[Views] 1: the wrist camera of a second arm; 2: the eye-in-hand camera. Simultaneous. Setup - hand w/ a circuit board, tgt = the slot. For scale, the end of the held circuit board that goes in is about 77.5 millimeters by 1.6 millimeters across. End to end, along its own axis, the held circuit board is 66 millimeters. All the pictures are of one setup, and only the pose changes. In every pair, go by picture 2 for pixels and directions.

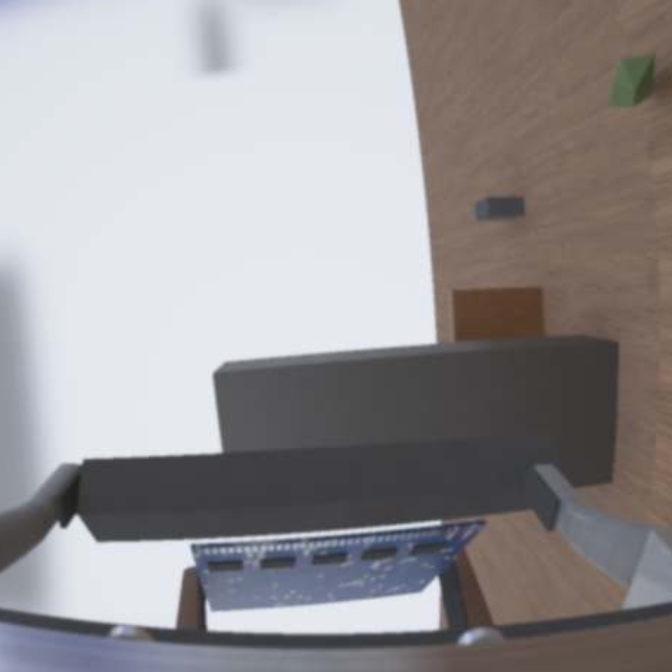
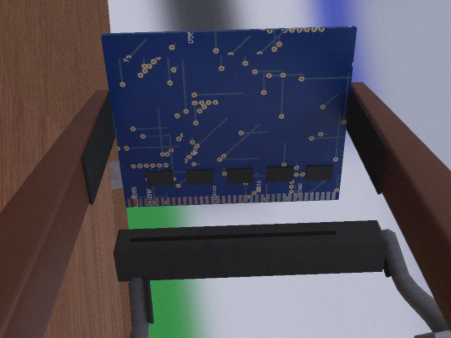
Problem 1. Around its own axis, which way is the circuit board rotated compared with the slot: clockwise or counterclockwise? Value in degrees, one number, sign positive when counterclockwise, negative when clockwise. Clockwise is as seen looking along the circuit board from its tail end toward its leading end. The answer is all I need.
0
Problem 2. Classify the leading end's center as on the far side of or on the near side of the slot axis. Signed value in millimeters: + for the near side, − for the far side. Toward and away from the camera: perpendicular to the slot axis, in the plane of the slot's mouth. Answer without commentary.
0.0
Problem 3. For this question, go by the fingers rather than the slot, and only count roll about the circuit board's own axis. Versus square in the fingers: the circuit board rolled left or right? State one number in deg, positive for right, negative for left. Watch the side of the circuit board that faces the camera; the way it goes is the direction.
0
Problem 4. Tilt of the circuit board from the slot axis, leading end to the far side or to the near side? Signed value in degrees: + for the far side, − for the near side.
0
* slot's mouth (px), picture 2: (233, 236)
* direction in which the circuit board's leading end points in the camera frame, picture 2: [0.02, 0.89, 0.46]

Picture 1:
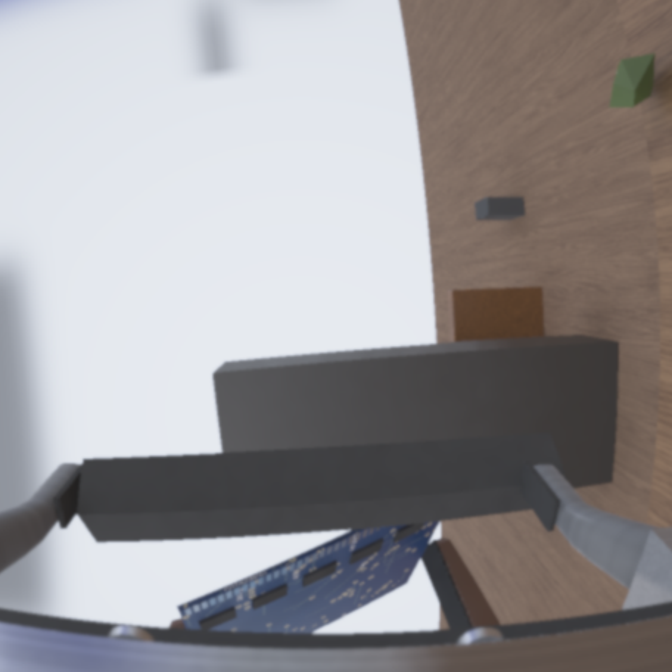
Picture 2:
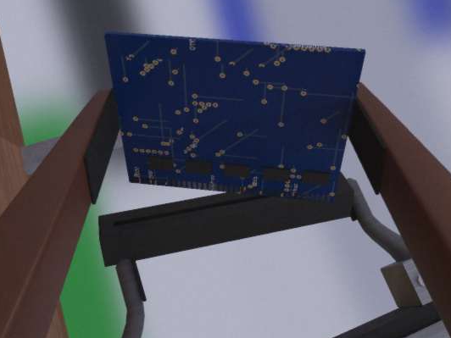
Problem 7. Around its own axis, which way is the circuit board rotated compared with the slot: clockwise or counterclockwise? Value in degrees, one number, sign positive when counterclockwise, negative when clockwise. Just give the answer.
-21
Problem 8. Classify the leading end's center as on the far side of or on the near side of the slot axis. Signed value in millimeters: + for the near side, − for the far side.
2.5
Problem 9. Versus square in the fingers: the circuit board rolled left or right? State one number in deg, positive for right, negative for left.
-9
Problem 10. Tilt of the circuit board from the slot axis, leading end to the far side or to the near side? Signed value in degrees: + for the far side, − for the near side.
7
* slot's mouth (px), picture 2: (214, 205)
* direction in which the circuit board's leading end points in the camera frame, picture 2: [-0.01, 0.79, 0.62]

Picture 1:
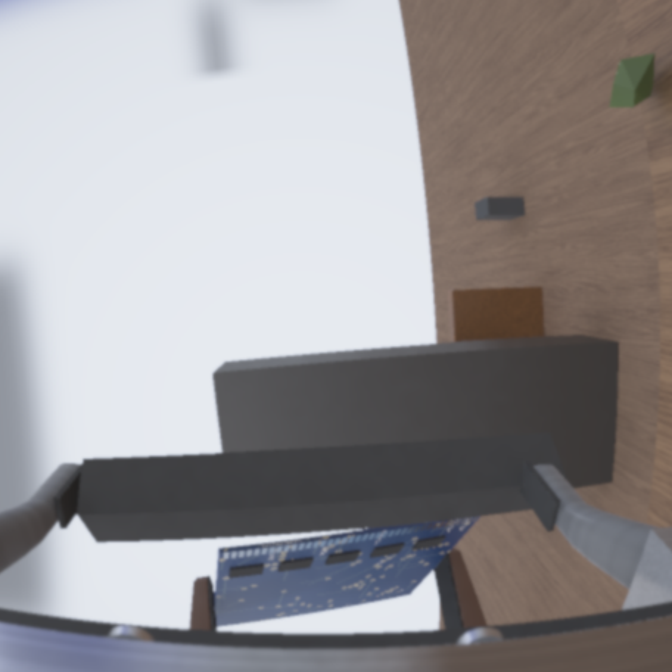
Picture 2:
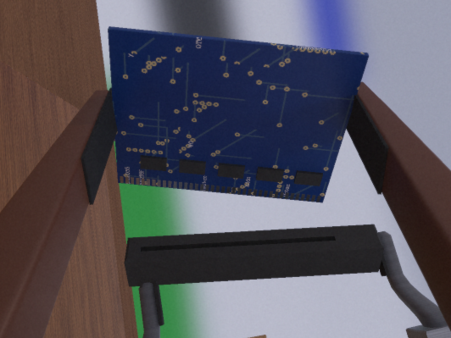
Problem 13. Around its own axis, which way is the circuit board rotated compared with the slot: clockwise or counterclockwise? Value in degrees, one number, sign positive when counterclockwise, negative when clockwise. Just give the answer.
-6
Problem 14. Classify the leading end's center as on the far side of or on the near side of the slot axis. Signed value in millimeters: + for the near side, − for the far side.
-3.8
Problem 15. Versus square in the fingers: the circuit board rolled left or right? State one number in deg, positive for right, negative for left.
-5
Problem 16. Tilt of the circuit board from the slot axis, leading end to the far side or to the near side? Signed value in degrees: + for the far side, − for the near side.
4
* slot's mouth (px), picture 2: (238, 243)
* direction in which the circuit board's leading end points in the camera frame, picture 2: [-0.09, 0.79, 0.60]

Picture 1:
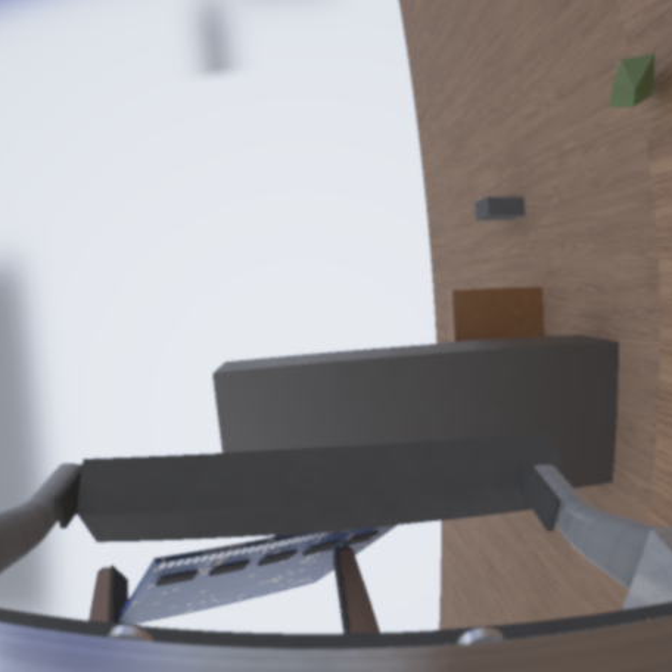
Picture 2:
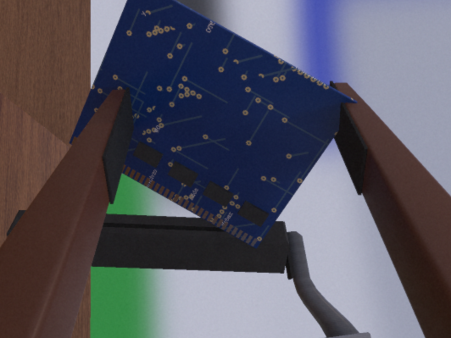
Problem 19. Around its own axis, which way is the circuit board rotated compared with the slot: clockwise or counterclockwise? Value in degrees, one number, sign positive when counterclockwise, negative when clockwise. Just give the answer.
-15
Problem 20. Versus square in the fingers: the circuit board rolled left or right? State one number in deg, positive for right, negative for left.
-15
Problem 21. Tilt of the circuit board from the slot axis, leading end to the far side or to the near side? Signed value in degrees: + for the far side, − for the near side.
3
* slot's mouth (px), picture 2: (134, 225)
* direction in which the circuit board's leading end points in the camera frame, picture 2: [-0.44, 0.80, 0.41]
